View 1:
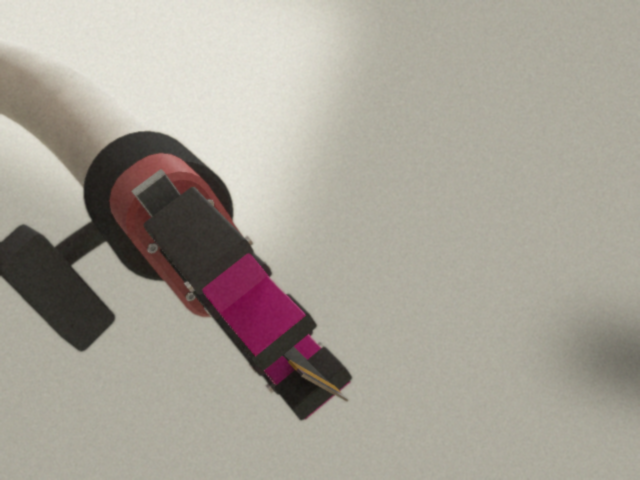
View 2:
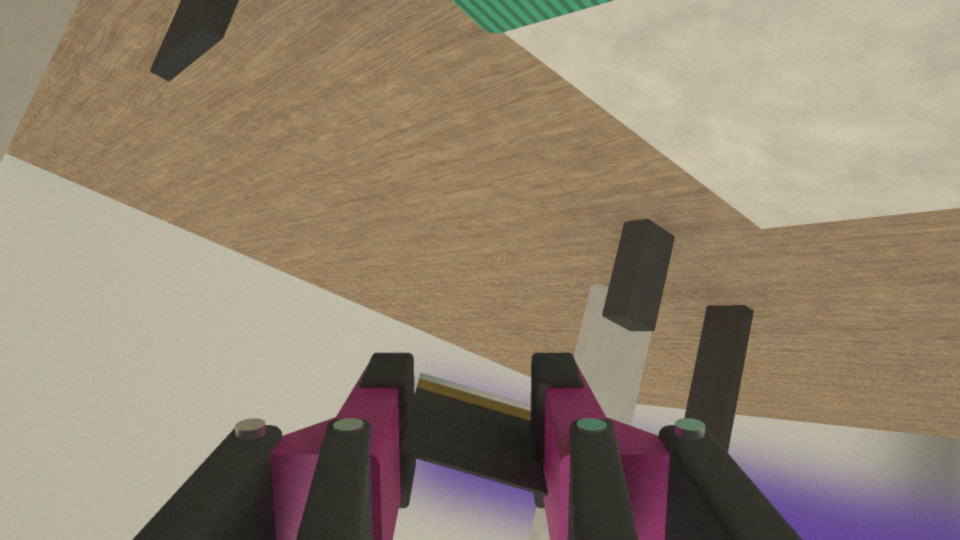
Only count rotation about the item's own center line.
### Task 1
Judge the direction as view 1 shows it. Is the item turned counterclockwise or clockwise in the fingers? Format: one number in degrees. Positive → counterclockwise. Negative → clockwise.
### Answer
17
